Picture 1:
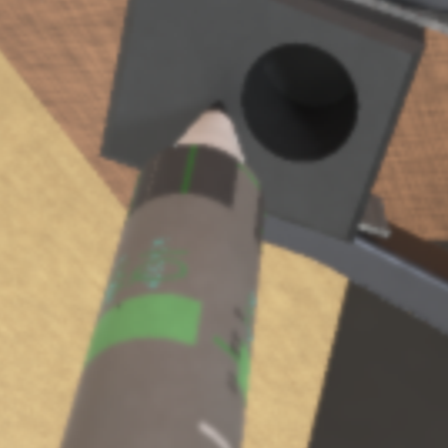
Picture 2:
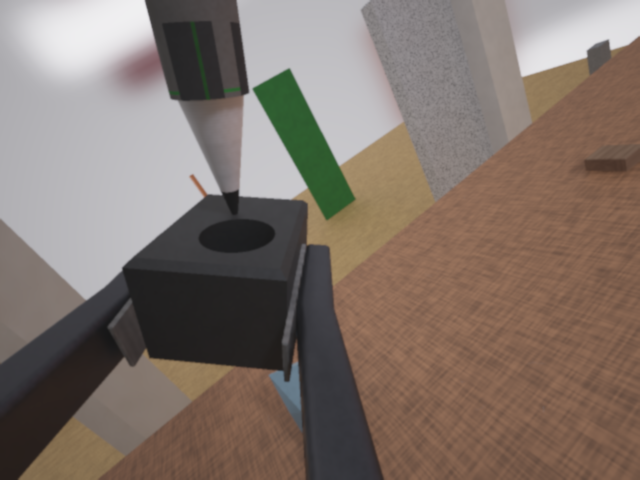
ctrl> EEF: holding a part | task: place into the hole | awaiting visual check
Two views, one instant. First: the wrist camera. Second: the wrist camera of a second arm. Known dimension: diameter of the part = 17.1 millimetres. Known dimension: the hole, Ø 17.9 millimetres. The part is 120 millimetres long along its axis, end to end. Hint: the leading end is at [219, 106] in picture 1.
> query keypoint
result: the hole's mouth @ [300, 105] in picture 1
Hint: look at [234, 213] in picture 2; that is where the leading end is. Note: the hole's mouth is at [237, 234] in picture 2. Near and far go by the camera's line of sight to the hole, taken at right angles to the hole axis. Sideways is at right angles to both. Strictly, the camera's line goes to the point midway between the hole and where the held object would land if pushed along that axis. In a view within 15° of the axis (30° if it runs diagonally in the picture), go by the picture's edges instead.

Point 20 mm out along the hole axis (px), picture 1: [287, 154]
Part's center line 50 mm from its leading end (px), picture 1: [183, 292]
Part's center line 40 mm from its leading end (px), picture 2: [200, 40]
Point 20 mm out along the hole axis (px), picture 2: [230, 149]
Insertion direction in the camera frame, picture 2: [-0.04, 0.89, 0.46]
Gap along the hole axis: 0.2 mm
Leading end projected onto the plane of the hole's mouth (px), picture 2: [235, 214]
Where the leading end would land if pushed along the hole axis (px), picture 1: [219, 105]
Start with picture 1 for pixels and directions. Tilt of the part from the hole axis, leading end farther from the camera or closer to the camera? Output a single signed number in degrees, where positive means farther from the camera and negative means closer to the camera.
-4
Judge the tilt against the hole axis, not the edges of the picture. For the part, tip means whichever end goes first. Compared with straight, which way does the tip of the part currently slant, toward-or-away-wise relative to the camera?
Toward the camera
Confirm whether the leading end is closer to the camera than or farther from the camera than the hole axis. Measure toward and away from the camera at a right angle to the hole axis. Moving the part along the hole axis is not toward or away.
Farther
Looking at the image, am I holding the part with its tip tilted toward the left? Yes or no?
Yes
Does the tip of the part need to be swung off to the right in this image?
Yes.
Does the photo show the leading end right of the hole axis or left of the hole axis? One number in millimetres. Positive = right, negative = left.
-11.2
